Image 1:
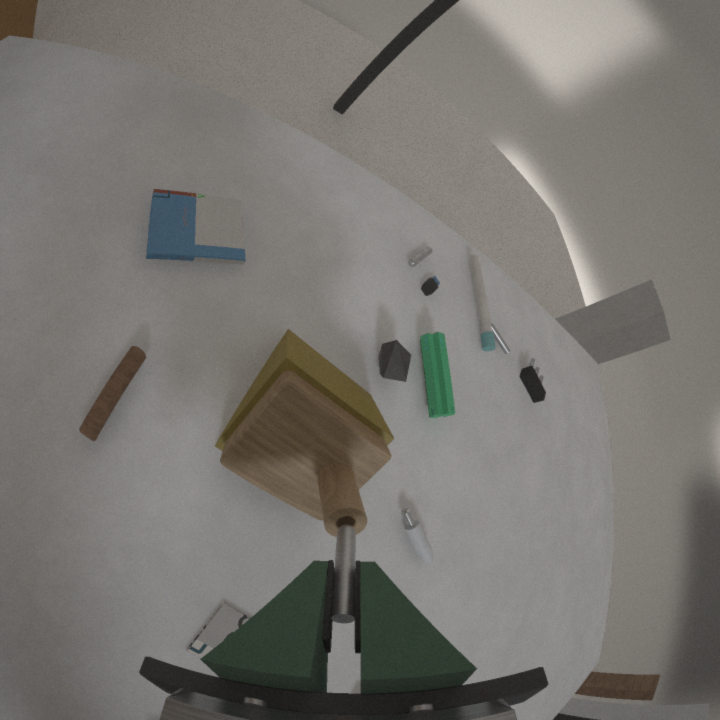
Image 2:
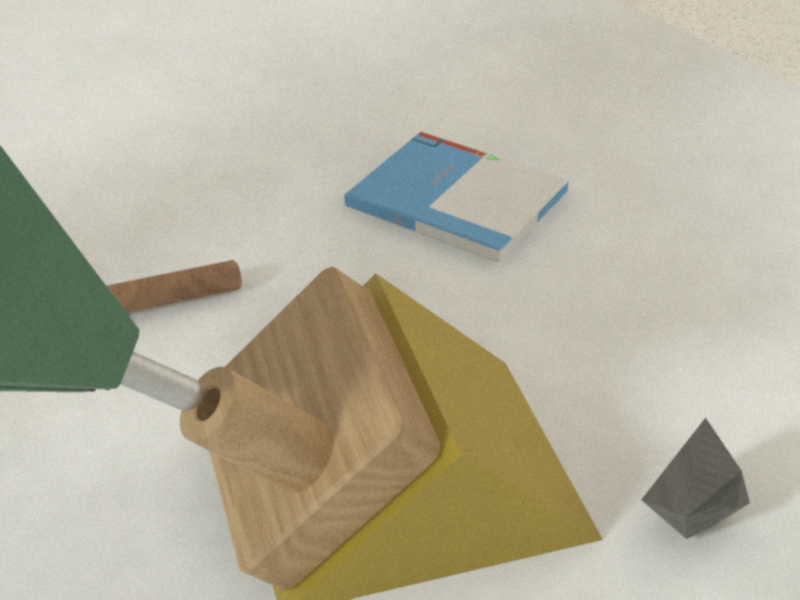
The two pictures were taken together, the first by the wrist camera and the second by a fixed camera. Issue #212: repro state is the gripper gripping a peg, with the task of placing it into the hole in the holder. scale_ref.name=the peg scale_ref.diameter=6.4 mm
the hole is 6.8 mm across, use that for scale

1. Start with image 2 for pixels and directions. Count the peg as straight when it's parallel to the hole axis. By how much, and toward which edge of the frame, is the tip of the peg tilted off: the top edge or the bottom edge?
4° toward the top edge
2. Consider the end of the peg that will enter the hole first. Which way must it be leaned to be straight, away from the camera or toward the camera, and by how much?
Away from the camera, 10°
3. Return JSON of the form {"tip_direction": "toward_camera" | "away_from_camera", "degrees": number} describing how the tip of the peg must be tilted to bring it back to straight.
{"tip_direction": "away_from_camera", "degrees": 10}
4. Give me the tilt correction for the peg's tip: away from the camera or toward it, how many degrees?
Away from the camera, 10°
